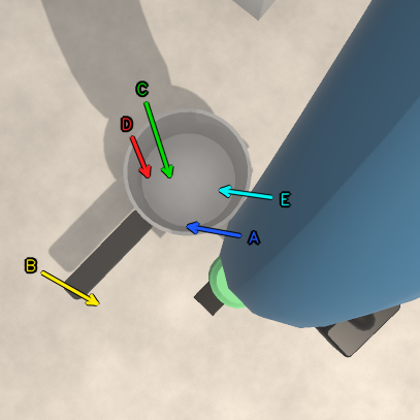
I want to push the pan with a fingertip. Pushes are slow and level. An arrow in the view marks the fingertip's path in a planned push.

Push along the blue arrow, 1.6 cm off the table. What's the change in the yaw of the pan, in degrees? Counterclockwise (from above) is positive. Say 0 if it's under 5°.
-15
